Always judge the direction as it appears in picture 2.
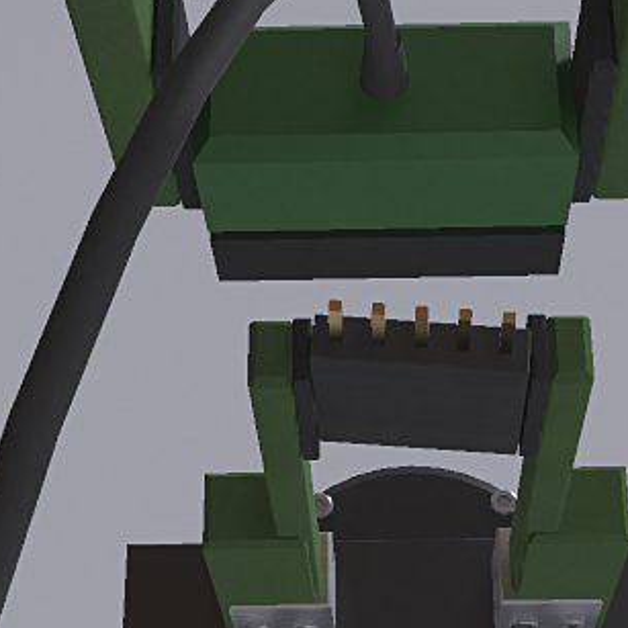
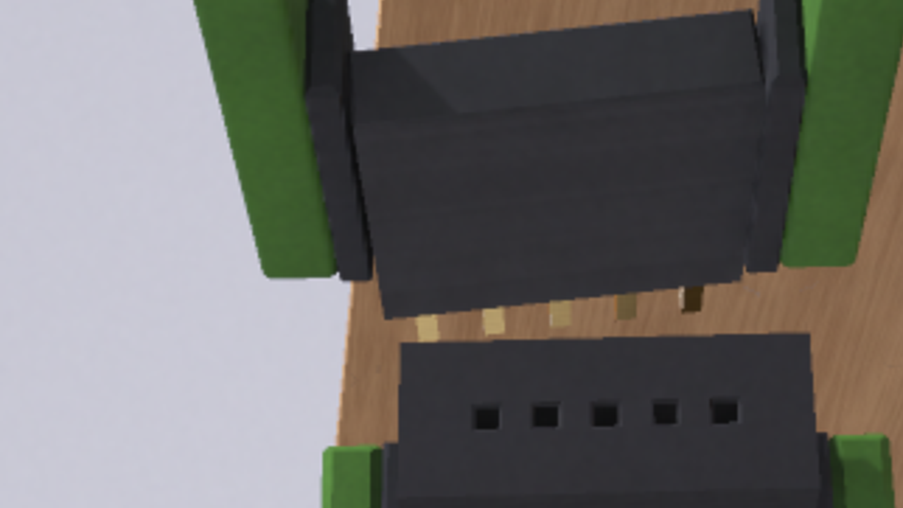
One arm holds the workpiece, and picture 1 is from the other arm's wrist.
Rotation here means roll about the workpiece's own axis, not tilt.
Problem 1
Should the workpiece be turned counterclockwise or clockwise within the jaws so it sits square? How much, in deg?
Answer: clockwise, 6 deg
